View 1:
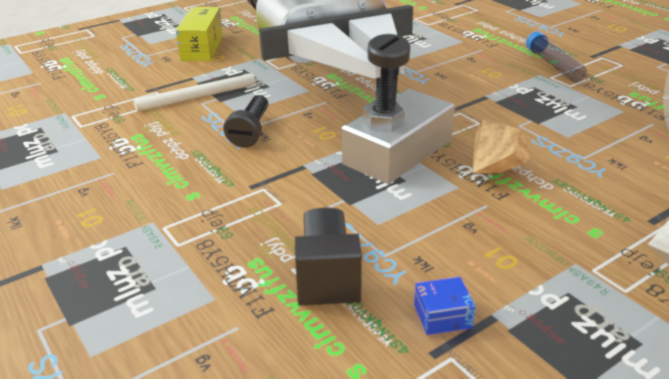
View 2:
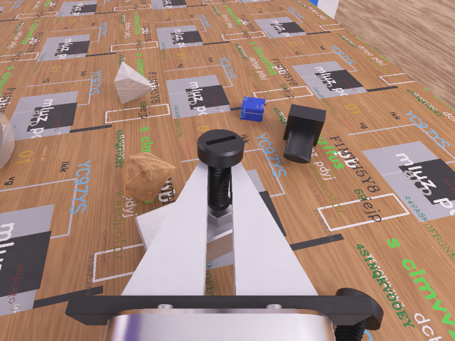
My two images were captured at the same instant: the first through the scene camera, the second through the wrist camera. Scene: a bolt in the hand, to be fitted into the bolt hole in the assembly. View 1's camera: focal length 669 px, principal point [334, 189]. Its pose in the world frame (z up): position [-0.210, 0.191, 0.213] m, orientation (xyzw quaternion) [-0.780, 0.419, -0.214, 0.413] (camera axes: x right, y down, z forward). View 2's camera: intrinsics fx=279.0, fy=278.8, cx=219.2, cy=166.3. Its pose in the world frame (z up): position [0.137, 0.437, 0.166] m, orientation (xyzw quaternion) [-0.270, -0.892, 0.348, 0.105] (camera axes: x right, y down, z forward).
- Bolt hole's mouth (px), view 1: [383, 108]
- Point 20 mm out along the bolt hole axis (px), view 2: [218, 178]
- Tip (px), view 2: [217, 200]
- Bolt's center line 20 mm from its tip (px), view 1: [387, 76]
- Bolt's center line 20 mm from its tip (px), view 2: [219, 173]
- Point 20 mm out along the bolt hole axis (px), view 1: [385, 75]
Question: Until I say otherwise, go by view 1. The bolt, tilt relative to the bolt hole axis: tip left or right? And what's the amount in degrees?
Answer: 1.3° left
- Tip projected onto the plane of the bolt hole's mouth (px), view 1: [385, 108]
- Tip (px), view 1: [385, 106]
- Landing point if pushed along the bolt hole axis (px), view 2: [217, 201]
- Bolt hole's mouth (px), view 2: [218, 201]
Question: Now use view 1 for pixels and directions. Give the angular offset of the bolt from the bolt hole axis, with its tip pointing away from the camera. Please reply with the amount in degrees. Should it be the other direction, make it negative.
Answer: 9.0
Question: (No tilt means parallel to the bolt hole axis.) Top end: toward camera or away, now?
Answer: toward
